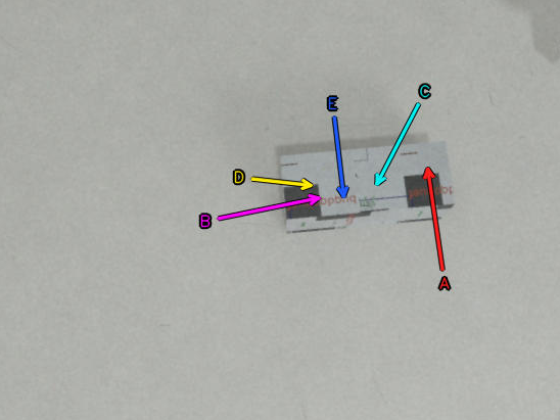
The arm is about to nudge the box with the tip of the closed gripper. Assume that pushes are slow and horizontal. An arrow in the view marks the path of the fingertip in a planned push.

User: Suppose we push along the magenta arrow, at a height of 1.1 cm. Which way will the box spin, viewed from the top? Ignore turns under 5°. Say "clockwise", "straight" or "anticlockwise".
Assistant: straight
